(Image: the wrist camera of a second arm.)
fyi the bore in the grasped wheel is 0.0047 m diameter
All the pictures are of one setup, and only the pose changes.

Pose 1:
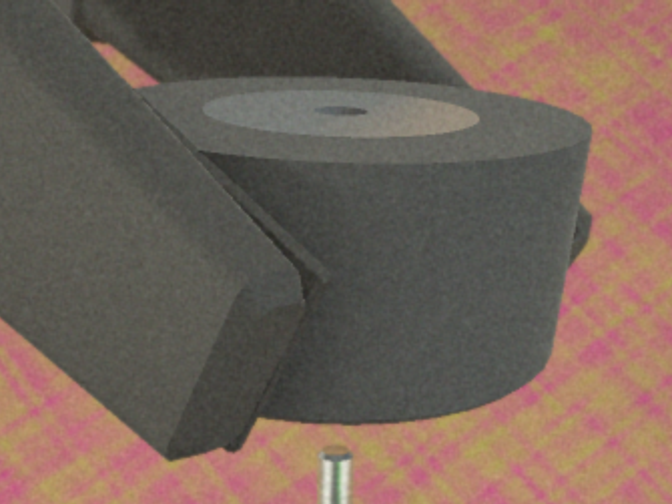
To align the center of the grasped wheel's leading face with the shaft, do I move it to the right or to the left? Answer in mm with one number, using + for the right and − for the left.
0.4

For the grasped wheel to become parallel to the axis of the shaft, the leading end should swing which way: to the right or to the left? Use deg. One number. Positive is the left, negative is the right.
-1.2

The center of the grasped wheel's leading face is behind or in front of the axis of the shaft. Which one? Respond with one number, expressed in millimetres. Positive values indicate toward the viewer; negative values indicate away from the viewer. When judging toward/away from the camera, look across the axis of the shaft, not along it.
2.1

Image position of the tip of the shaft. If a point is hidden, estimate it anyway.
(335,450)

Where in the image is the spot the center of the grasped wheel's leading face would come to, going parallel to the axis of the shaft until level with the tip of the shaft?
(332,457)

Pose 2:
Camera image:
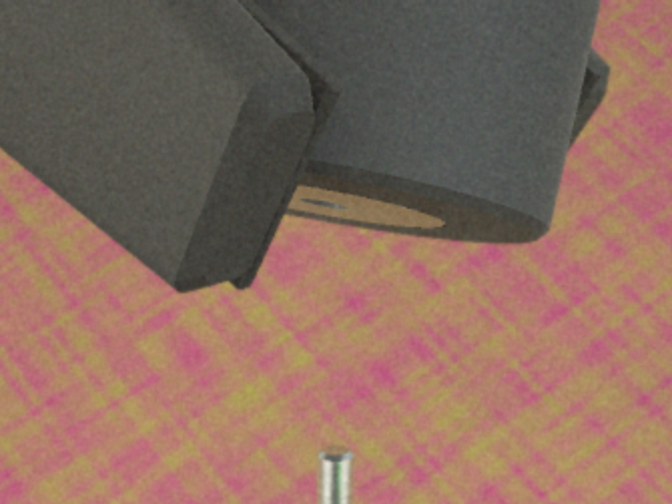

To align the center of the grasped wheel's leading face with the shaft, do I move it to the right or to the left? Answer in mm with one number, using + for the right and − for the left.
1.4

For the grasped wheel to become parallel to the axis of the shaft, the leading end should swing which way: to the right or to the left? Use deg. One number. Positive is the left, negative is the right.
-8.8

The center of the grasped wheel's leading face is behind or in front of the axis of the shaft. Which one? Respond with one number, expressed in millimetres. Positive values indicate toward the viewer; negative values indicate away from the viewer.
-0.5

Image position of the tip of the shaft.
(335,450)

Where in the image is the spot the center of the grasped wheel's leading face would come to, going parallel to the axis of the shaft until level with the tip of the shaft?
(322,448)

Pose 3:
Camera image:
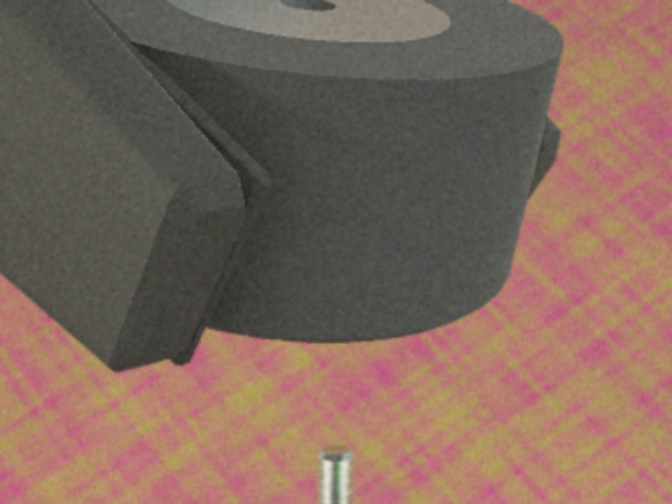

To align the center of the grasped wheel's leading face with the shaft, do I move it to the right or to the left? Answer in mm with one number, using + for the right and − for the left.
4.4

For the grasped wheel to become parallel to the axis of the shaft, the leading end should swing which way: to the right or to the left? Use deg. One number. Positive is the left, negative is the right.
-4.6

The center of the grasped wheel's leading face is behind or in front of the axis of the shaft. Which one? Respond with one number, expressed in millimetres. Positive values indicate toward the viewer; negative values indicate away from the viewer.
-1.4

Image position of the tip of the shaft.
(335,450)

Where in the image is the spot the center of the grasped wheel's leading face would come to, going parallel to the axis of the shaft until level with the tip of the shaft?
(295,445)

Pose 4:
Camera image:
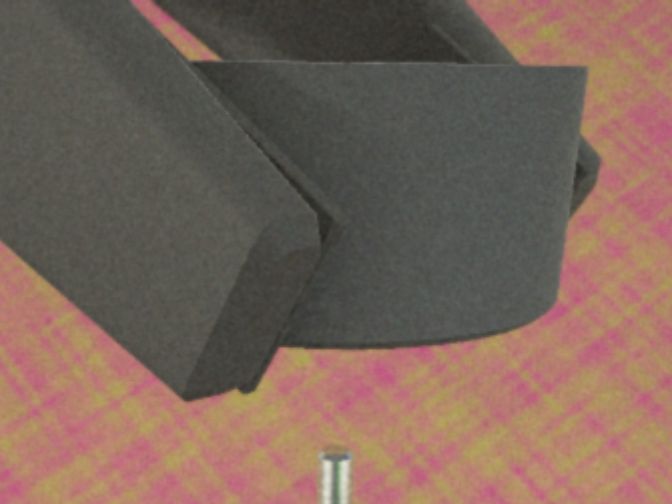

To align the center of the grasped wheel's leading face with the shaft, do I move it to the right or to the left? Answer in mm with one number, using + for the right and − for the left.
0.0

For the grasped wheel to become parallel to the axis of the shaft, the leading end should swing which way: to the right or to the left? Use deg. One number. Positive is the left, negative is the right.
0.0

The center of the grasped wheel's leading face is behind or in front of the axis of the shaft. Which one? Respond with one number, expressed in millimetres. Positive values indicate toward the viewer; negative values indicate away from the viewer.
0.0

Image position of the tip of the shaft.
(335,450)

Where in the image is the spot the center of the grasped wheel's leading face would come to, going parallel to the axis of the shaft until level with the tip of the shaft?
(335,450)

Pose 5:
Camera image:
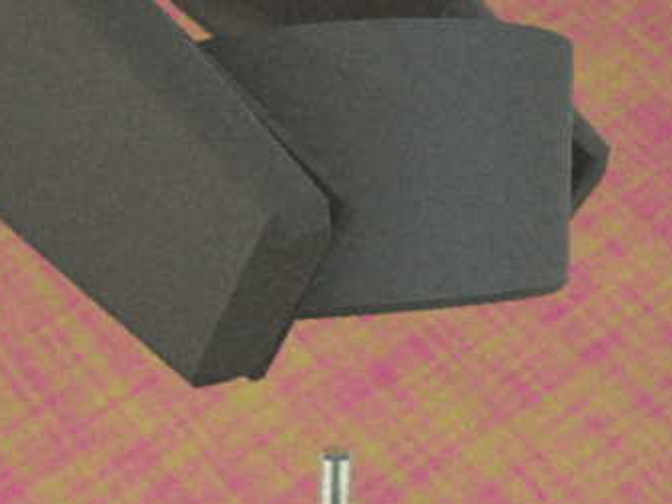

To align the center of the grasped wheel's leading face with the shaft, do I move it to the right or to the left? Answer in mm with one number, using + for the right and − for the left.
-0.9

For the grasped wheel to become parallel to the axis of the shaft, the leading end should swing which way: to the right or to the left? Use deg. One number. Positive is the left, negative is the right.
4.8

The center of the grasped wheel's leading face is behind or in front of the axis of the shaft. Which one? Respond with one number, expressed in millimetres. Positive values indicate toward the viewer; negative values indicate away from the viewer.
0.6

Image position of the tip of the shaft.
(335,450)

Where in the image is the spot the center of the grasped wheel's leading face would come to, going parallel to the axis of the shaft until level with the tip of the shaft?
(344,452)
